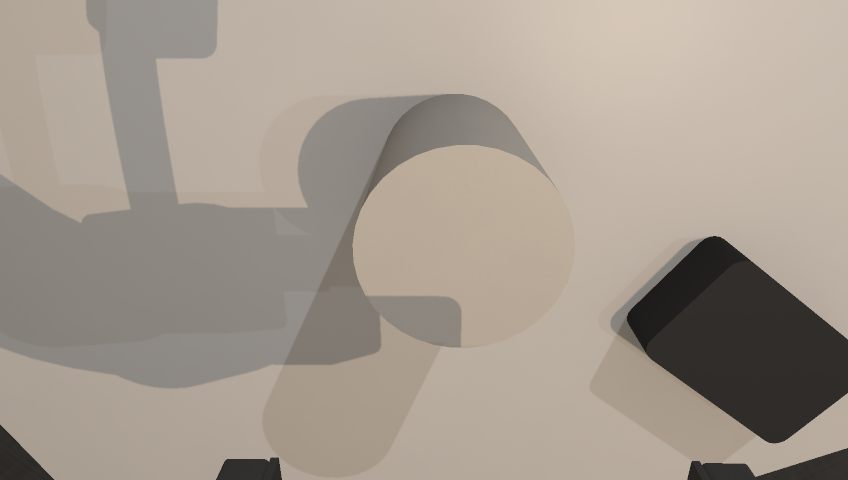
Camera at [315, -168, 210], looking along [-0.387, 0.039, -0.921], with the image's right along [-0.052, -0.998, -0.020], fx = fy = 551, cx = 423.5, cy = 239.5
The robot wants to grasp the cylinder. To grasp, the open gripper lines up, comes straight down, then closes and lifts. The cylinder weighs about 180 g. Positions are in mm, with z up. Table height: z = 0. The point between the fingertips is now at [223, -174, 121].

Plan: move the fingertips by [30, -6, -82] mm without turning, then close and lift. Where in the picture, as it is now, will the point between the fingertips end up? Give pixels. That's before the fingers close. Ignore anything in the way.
[479, 212]

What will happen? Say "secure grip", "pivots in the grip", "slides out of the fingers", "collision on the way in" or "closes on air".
secure grip

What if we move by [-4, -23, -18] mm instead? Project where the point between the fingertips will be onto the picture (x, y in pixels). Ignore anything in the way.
[570, 428]

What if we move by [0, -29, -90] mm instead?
[543, 278]
